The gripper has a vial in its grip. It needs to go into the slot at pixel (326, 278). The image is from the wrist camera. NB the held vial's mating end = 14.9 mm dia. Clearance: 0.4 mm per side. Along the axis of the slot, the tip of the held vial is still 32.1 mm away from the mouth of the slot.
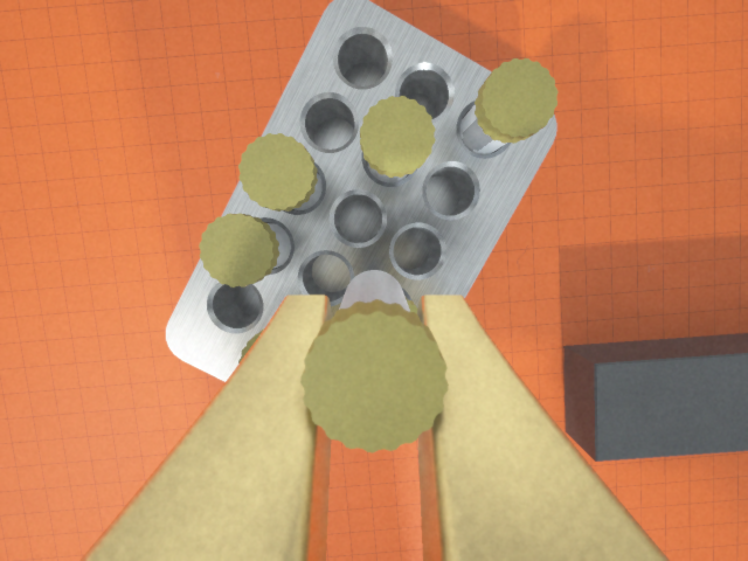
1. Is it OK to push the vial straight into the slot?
No. Swing the vial's tail end 2° up in the image, pivoting on its tip. Move the vial 15.2 mm left and 1.7 mm up in the image. Then push it straight in.
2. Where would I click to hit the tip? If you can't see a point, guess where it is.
[374, 298]
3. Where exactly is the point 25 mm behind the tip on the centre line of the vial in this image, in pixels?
[374, 322]
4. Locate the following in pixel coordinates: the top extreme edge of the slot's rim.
[325, 254]
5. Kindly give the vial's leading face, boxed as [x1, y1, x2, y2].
[347, 272, 400, 324]
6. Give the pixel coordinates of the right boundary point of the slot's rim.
[350, 278]
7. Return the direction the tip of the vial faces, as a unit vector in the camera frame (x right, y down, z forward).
[0.00, -0.15, 0.99]
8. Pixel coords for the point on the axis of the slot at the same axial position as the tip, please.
[314, 292]
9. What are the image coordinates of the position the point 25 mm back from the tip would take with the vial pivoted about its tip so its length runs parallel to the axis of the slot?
[376, 317]
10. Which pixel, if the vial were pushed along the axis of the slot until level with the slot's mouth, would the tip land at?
[372, 283]
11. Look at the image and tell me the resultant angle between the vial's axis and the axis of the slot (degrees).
2
